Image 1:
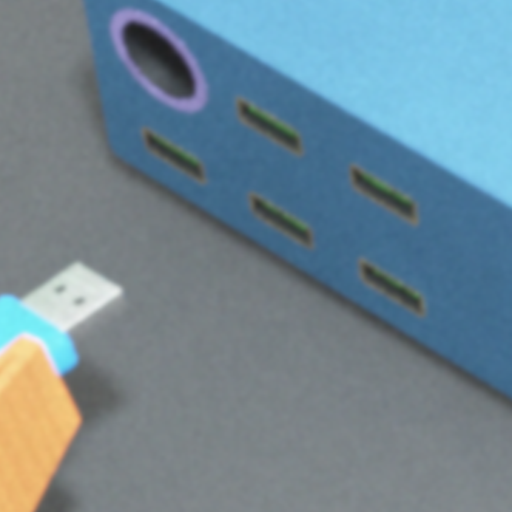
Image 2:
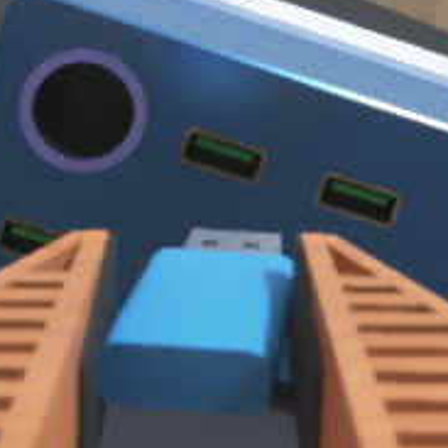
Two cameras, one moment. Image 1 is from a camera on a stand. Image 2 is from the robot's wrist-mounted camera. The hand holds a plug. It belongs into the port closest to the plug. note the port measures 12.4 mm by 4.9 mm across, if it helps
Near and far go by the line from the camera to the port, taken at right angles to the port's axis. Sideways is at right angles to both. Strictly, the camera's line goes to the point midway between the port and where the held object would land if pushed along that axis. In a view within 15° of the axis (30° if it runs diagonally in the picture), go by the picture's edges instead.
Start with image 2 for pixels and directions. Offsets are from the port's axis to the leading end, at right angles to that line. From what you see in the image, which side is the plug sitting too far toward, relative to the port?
The right
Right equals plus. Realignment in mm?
-1.6 mm
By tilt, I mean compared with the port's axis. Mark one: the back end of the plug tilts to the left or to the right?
left
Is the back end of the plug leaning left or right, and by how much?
Left, 8.2°
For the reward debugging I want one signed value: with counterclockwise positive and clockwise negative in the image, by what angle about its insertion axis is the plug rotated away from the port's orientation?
17.3°
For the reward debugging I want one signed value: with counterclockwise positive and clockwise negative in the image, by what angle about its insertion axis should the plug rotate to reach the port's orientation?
-17.3°
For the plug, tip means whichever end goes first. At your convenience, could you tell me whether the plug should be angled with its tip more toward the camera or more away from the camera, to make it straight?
Toward
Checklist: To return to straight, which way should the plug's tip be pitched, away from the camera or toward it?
The tip should be pitched 3.1° toward the camera.
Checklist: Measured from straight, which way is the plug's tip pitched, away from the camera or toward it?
The tip is pitched 3.1° away from the camera.
